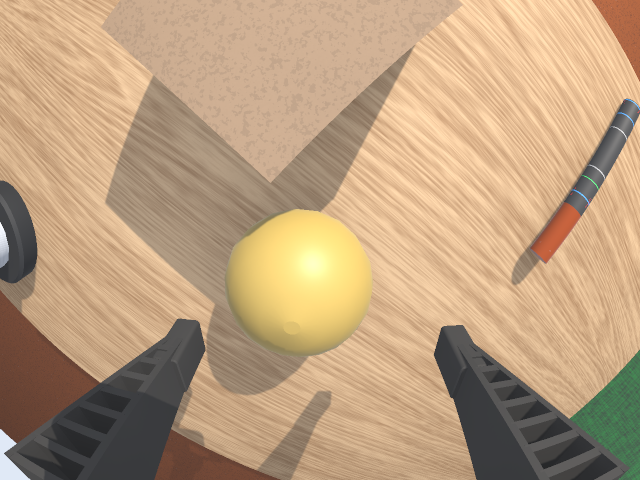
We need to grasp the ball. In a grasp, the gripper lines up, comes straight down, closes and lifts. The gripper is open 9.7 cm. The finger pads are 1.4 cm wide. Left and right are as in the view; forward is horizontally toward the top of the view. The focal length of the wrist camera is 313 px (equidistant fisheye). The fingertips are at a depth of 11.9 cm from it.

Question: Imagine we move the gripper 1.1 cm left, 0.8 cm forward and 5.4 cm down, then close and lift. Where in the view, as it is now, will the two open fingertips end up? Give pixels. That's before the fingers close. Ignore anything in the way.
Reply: (214, 262) and (390, 266)

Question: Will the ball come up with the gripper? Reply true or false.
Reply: true

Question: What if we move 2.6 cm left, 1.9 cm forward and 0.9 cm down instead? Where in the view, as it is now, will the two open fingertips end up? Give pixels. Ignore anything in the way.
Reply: (149, 282) and (377, 291)

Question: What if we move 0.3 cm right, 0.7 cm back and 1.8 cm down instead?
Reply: (224, 325) and (429, 328)
